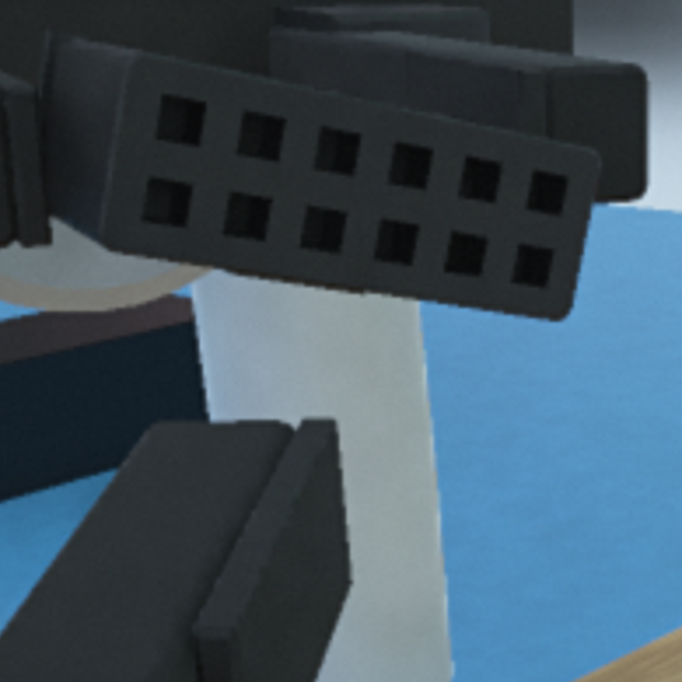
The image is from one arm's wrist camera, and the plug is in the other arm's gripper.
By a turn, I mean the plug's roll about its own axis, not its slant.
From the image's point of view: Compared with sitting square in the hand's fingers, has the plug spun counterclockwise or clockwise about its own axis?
clockwise
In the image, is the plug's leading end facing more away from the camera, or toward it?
toward
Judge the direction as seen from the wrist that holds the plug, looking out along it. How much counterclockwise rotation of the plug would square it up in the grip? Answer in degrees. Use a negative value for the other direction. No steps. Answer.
-14
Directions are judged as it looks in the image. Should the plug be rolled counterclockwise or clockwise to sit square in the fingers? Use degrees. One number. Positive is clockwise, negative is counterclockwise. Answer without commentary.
-14
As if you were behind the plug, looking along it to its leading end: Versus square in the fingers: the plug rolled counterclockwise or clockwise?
counterclockwise
